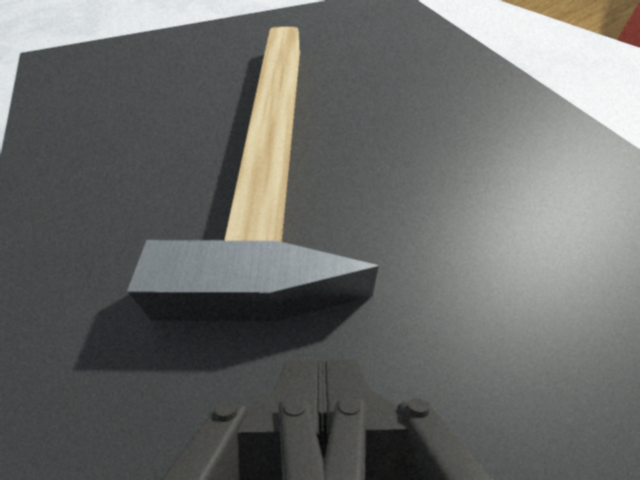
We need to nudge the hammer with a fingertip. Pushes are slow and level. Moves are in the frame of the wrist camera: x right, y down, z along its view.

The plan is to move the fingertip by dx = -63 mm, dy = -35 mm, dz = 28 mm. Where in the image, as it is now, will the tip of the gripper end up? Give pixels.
[148, 260]

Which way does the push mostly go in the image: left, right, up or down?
left

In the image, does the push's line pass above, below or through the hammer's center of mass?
Below it

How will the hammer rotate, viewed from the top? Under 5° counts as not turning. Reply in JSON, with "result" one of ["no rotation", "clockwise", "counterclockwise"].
{"result": "clockwise"}
